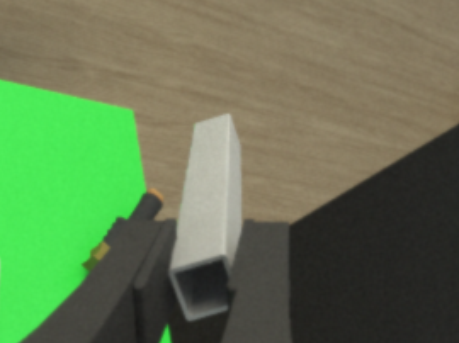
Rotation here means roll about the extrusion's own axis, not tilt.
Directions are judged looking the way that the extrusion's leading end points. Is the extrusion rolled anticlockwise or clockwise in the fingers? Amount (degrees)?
anticlockwise, 16°

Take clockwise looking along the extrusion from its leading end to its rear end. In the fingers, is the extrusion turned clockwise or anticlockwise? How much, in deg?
clockwise, 16°

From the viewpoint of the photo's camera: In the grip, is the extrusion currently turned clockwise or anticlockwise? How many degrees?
anticlockwise, 16°
